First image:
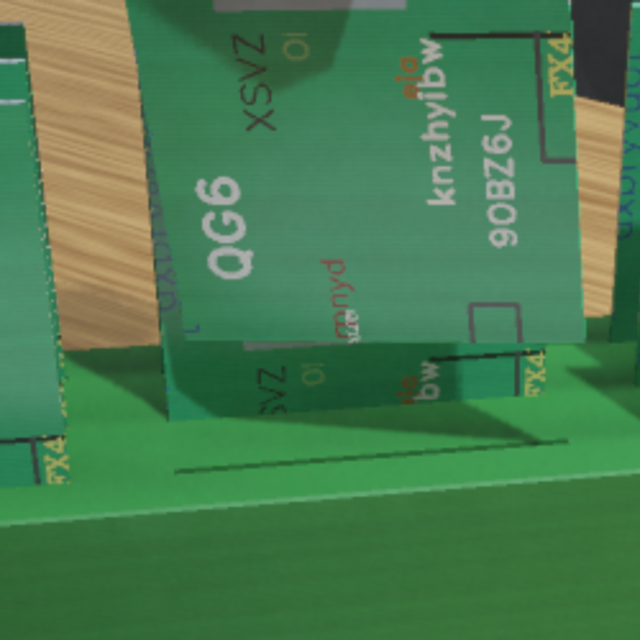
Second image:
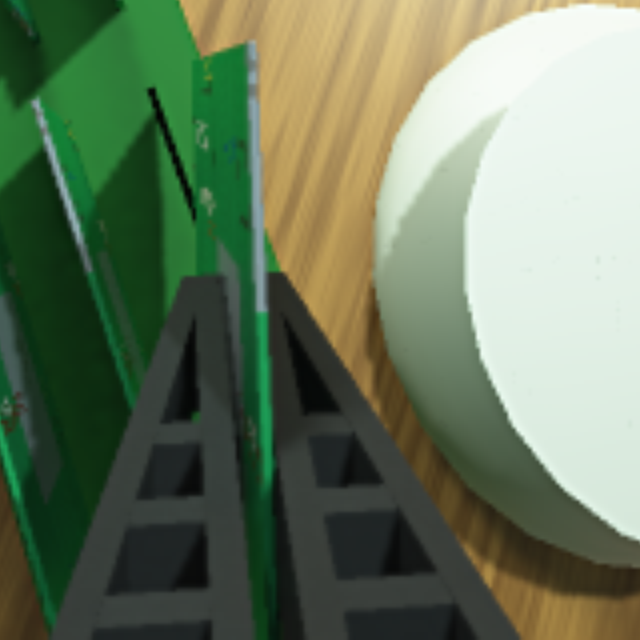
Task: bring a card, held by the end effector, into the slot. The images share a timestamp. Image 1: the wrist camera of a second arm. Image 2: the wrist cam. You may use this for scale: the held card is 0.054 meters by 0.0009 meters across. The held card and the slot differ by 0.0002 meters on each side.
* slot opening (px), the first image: (375, 456)
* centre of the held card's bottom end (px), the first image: (383, 341)
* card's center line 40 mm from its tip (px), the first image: (349, 45)
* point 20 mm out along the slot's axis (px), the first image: (373, 323)
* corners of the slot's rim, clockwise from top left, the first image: (181, 468), (560, 439), (562, 444), (182, 473)
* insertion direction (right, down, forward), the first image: [-0.04, 0.82, 0.57]
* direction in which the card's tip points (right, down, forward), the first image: [0.05, 0.81, 0.58]
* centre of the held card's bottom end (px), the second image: (199, 255)
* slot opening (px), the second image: (210, 256)
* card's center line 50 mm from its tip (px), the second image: (227, 318)
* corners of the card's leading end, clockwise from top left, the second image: (191, 70), (197, 70), (207, 458), (200, 458)
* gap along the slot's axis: 16 mm
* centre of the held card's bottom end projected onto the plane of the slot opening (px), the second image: (196, 251)
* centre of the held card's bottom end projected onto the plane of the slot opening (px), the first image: (384, 448)

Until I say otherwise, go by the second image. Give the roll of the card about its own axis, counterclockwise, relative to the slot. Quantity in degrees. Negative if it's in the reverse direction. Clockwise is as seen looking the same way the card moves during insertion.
-19.6

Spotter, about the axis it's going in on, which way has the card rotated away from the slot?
Clockwise

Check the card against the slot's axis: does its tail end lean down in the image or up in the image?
down

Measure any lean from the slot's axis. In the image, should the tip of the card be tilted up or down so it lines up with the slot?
down

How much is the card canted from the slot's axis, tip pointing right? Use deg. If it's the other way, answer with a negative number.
-2.0

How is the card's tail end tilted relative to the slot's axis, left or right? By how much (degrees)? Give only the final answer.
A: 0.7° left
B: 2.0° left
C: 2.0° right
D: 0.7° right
C

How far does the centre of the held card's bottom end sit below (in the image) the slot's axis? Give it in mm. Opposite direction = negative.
-1

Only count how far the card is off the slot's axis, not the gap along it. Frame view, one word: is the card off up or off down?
up

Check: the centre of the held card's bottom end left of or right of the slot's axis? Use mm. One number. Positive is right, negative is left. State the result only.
-2

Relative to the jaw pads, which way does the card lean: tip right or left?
left

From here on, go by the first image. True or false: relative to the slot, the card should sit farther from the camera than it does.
False
